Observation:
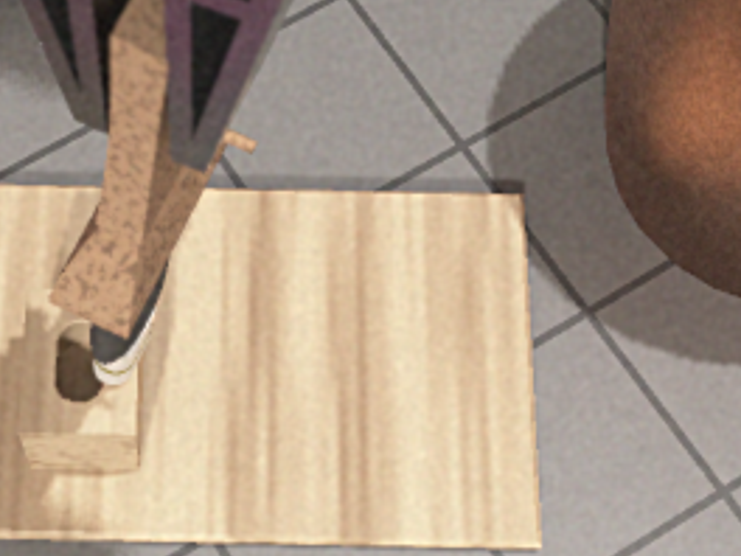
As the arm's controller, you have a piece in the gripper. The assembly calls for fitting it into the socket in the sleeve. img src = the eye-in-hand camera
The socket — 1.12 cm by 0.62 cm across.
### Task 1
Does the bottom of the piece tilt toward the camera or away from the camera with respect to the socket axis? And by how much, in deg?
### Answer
1° away
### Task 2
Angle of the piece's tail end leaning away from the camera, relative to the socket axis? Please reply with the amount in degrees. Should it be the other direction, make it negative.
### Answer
-1
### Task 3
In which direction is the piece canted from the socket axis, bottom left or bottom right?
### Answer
Left
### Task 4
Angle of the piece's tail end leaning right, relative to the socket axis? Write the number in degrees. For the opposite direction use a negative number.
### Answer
6
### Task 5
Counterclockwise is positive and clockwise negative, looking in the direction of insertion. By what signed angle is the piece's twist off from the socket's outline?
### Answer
-23°
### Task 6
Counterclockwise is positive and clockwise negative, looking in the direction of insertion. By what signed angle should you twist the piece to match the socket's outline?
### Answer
+23°
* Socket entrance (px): (80, 360)
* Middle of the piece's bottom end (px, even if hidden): (121, 351)
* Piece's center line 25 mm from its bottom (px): (133, 265)
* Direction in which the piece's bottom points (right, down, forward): [-0.11, 0.28, 0.95]
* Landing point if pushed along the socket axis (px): (121, 352)
